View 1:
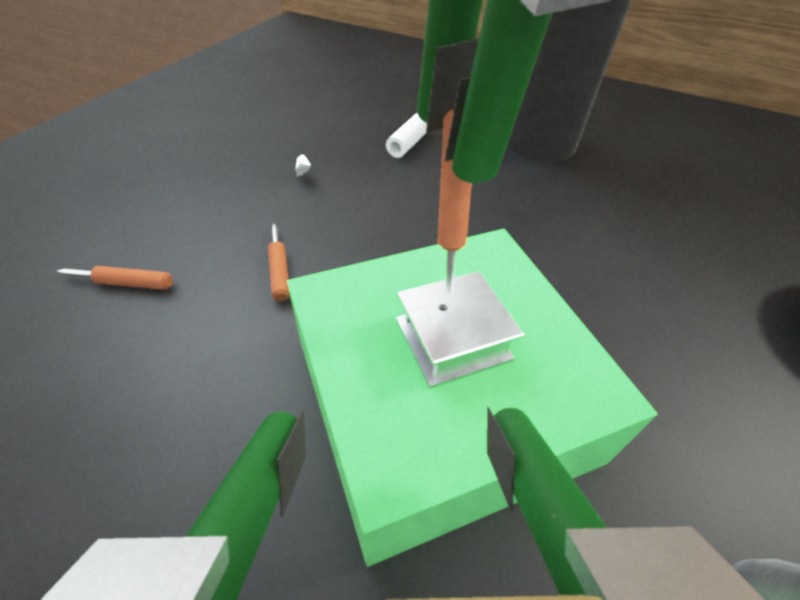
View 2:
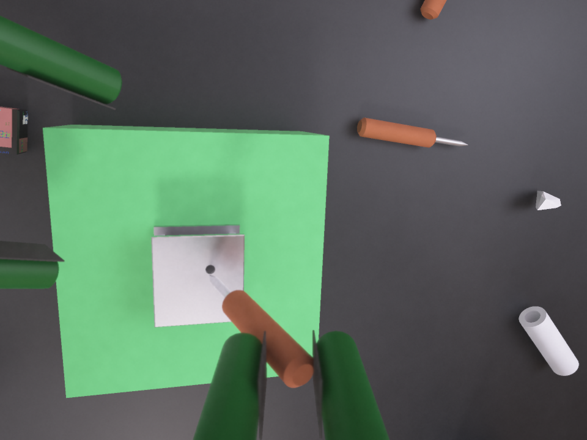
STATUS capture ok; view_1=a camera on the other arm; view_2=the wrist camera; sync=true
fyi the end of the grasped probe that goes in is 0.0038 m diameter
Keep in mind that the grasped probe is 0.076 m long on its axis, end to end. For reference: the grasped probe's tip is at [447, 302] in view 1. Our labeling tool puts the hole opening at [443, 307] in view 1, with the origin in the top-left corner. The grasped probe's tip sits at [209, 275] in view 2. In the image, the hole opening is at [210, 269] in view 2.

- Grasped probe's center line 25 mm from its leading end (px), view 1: [451, 248]
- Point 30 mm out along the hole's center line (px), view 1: [451, 256]
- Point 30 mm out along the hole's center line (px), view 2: [215, 295]
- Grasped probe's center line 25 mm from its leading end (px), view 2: [233, 300]
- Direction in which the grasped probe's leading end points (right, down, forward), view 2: [-0.52, -0.30, 0.80]
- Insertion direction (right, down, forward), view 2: [-0.23, -0.23, 0.95]
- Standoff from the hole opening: 3 mm
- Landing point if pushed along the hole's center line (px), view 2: [208, 272]
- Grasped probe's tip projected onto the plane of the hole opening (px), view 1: [446, 307]
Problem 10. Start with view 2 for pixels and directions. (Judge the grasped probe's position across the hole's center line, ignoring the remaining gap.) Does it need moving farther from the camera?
No.
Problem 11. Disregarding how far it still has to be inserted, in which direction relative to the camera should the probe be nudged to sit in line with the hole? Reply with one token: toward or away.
toward
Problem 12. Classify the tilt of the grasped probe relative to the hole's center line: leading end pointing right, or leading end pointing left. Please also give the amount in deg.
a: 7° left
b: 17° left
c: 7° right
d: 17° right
b
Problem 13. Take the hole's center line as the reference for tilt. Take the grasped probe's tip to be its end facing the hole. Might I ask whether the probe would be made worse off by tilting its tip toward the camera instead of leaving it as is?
Yes
